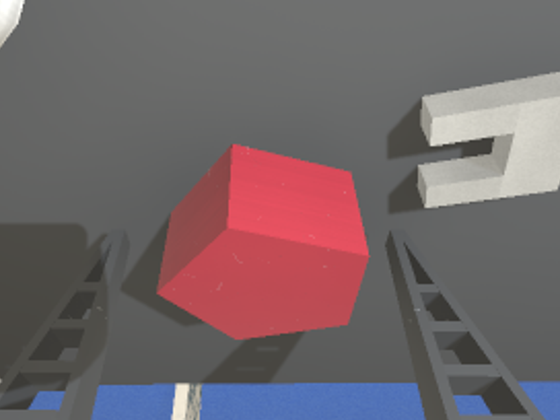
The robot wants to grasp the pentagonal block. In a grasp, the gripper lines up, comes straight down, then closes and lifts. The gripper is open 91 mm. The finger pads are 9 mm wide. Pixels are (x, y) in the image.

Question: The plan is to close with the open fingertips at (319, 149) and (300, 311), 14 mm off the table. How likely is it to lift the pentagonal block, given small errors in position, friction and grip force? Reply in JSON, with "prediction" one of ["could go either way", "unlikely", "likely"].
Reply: {"prediction": "likely"}
